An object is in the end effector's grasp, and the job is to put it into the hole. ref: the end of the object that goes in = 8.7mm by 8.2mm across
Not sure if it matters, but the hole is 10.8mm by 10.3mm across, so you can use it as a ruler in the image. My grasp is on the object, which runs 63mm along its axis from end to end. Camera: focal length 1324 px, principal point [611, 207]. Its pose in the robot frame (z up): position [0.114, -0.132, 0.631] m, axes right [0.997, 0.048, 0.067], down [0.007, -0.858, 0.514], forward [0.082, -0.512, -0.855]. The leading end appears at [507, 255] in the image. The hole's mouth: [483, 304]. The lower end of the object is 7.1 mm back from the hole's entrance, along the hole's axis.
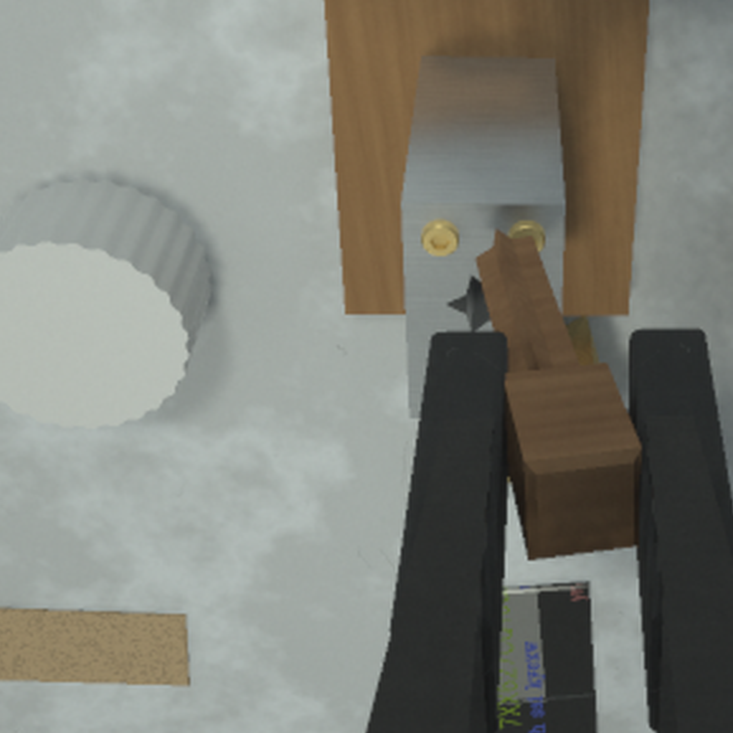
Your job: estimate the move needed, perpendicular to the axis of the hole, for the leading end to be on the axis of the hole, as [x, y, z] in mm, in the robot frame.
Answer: [-3.5, -13.5, 0.0]

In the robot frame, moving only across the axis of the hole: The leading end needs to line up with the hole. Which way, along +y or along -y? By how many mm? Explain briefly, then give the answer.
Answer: Move right ≈ -3.4 mm, along [1.00, -0.01, 0.00]
Move farther from the camera ≈ 13.5 mm, along [-0.01, -1.00, 0.00]
y: -3.4 × -0.01 + 13.5 × -1.0 = -13.5 mm
Final answer: 13.5 mm -y

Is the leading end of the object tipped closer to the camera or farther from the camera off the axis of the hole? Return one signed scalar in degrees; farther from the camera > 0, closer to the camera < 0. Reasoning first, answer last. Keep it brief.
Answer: Leading end at [507, 255]
50 mm back along its center line: [564, 441]
If it were straight, that would be at [507, 505]
The difference has a component of 57.5 px closer to the camera
At about 7.01 px/mm, that's 57.5 / 7.01 = 8.2 mm
Its tail end leans asin(8.2 / 50) = 9° that way, so its leading end points farther from the camera
Final answer: 9

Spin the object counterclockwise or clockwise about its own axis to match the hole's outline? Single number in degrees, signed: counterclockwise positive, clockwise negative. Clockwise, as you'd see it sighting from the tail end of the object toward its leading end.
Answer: -2

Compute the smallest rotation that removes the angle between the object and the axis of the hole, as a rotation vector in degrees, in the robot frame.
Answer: [9, -7, 0]

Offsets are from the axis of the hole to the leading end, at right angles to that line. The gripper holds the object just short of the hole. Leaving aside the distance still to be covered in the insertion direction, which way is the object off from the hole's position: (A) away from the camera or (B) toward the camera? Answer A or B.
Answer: B

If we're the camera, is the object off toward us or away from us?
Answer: toward us

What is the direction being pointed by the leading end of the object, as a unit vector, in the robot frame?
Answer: [-0.12, -0.16, -0.98]

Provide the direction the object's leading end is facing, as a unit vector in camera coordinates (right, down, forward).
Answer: [-0.19, -0.36, 0.91]

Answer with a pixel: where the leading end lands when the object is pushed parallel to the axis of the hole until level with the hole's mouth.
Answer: [507, 228]

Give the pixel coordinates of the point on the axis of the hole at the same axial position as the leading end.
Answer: [482, 332]
